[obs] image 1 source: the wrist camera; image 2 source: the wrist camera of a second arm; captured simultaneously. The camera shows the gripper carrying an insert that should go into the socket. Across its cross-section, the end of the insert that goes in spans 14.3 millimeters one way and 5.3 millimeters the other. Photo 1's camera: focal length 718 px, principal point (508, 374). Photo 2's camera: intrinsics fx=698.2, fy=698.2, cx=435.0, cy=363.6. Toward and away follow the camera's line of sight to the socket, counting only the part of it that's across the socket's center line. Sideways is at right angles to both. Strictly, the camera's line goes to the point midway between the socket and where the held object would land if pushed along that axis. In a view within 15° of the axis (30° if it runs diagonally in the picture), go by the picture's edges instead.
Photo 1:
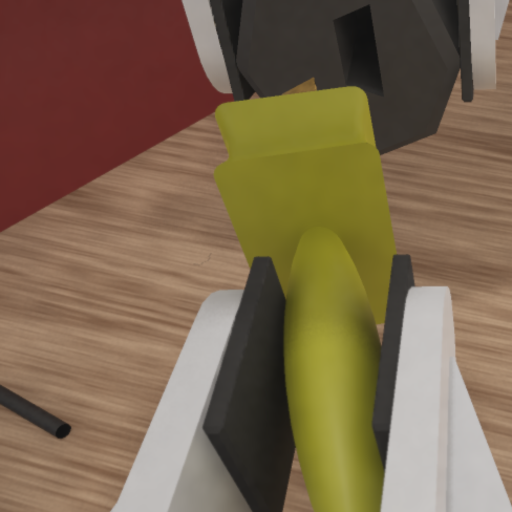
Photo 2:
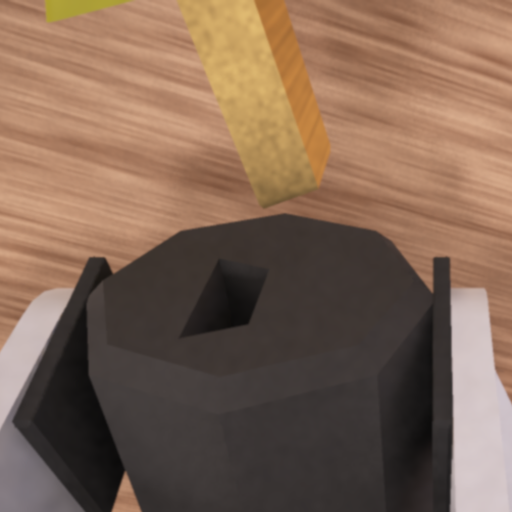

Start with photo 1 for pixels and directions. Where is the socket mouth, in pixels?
(358, 53)

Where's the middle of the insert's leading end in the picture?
(306, 119)

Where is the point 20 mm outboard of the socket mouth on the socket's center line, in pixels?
(342, 123)

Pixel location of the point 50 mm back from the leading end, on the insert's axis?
(334, 355)

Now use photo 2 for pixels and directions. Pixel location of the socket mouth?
(230, 295)

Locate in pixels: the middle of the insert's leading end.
(300, 174)

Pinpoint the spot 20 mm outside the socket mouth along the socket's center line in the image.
(188, 96)

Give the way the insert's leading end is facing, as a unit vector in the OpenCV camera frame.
[0.22, 0.78, 0.59]

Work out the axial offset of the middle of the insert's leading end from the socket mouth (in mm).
11 mm

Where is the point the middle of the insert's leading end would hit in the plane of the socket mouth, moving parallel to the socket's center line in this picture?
(312, 270)

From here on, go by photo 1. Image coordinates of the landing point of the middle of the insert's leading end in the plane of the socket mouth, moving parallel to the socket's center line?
(317, 82)

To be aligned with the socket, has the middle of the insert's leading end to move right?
yes

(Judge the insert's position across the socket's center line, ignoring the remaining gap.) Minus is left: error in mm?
-5 mm

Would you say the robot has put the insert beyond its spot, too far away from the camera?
Yes

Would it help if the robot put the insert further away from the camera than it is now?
No

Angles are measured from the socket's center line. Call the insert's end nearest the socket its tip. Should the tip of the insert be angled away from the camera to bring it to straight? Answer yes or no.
no

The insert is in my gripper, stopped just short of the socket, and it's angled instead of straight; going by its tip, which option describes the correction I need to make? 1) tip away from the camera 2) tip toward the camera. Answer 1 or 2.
2

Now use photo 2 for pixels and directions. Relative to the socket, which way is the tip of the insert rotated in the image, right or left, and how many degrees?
Right, 12 degrees

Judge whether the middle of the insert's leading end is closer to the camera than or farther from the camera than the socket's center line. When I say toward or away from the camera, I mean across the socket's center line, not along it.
farther
